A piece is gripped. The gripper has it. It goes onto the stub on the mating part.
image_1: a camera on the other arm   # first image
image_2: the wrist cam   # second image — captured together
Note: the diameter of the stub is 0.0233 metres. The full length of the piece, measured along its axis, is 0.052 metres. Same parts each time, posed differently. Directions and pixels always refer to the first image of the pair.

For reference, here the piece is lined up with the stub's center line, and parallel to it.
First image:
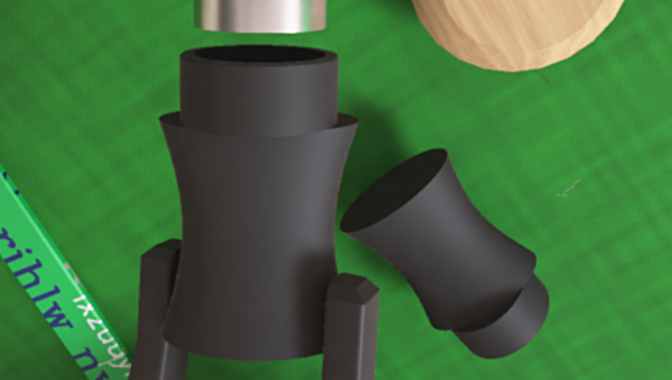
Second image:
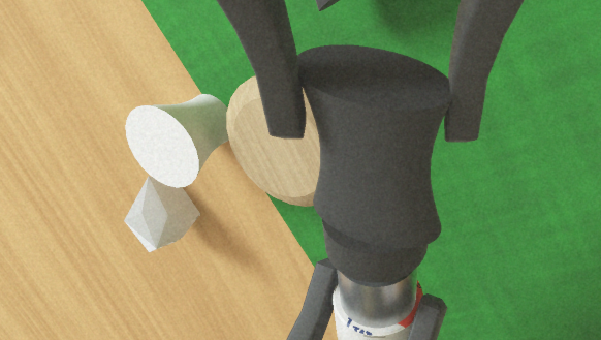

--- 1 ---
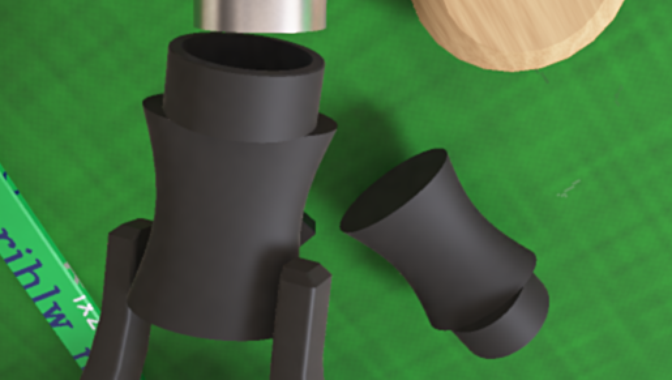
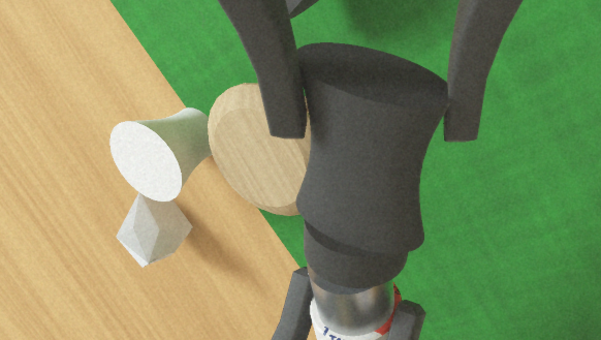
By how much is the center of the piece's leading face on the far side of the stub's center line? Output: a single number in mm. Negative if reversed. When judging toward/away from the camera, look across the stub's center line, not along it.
+1.2
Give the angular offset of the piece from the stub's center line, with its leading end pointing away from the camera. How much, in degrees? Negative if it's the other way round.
-7
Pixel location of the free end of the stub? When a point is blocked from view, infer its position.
(259, 26)
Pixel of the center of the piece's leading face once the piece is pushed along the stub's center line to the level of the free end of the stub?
(248, 25)

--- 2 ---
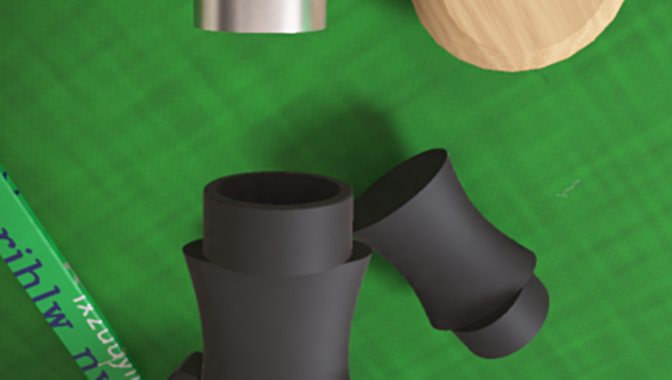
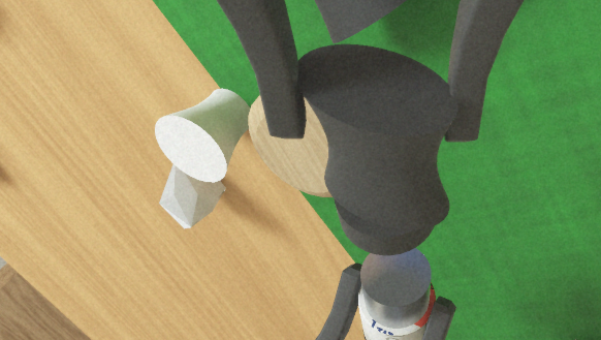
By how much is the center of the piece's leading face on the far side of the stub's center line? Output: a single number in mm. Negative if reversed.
+3.8
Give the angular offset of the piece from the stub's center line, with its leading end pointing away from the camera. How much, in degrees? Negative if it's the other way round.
+4
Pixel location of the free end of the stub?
(259, 26)
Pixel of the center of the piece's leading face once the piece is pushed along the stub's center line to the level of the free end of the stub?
(280, 24)

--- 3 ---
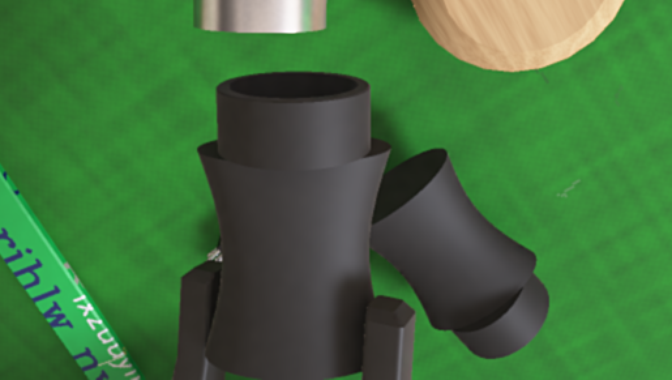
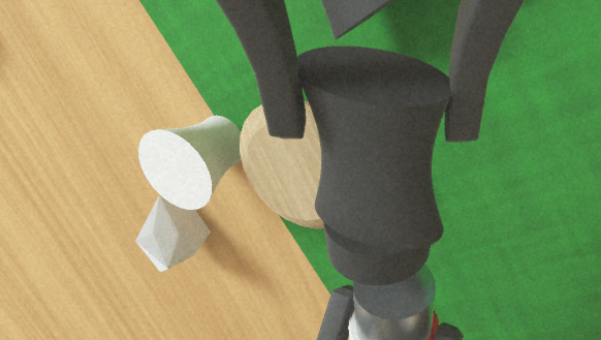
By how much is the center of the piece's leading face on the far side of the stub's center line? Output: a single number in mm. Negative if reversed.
+2.6
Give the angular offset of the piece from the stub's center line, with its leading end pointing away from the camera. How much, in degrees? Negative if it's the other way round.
-1
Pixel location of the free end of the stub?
(259, 26)
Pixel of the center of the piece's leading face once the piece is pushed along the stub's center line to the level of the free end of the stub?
(294, 25)

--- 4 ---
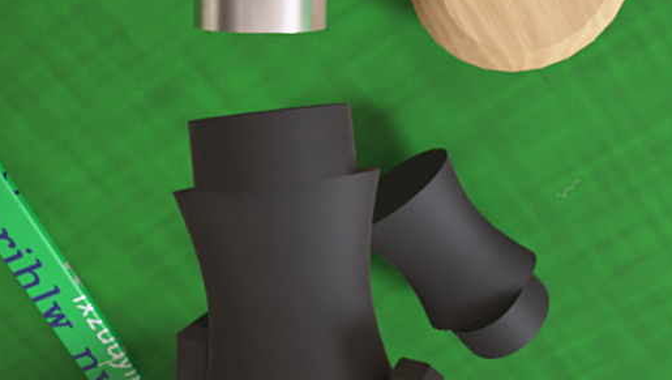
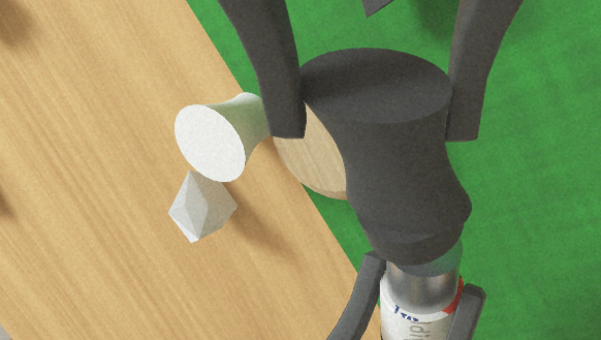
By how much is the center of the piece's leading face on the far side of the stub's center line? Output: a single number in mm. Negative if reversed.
-4.4
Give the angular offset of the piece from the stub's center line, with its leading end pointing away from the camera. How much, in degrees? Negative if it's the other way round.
+13
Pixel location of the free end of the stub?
(259, 26)
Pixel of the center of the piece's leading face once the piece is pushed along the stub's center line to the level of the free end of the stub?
(269, 28)
